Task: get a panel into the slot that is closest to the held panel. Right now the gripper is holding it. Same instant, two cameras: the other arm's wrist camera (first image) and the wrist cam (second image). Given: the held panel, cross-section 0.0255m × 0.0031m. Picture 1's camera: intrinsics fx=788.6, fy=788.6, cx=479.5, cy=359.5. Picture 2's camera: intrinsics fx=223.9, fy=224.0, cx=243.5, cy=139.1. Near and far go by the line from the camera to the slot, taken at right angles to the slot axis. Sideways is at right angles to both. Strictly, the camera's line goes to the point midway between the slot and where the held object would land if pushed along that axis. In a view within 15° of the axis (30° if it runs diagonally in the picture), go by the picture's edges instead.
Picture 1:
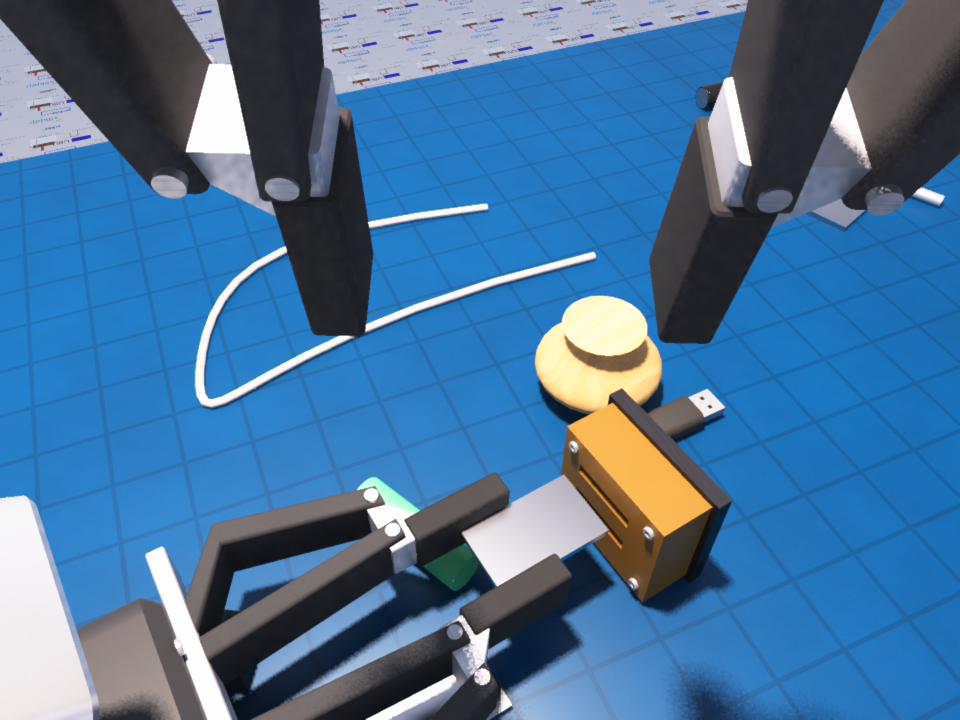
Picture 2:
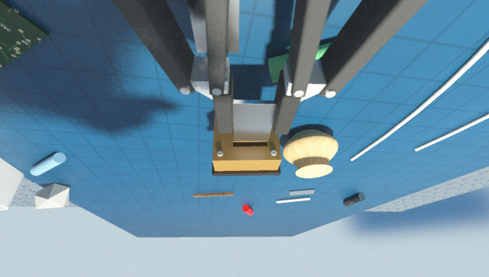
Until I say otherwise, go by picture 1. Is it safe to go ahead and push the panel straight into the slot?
No. Roll the panel 2° counterclockwise, as seen from its back end. Then guide it straight in.
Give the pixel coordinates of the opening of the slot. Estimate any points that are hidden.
(602, 495)
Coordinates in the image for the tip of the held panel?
(585, 503)
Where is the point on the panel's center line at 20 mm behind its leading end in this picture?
(537, 530)
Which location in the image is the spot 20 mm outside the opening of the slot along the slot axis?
(556, 521)
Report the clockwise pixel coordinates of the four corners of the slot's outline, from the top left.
(580, 465), (628, 520), (626, 526), (579, 471)
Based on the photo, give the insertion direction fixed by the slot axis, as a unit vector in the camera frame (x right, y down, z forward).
[0.85, -0.39, 0.36]
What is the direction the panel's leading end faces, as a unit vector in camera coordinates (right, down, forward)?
[0.85, -0.39, 0.36]
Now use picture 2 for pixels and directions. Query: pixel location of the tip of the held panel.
(251, 139)
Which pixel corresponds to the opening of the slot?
(250, 143)
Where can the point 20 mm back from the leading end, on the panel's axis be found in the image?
(252, 124)
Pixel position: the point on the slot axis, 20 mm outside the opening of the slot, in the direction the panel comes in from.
(251, 129)
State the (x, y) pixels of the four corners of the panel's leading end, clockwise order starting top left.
(234, 137), (268, 137), (268, 141), (234, 140)
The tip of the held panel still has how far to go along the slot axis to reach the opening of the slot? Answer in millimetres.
7.1 mm
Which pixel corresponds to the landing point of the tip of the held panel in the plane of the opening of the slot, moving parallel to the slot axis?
(250, 143)
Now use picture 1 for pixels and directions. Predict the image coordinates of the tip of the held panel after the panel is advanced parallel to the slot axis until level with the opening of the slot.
(602, 494)
